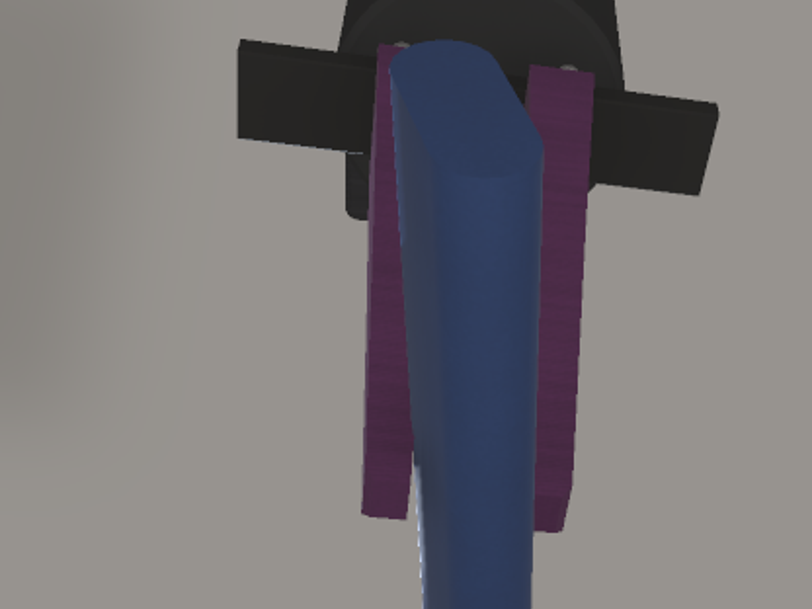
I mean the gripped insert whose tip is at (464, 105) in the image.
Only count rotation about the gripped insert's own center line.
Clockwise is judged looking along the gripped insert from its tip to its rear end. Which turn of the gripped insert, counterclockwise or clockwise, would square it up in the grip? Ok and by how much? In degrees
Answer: clockwise, 18°

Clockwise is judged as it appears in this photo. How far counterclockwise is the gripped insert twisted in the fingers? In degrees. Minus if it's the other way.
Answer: +18

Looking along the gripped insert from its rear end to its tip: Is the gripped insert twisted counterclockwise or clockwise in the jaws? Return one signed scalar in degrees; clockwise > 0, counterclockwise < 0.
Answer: +18
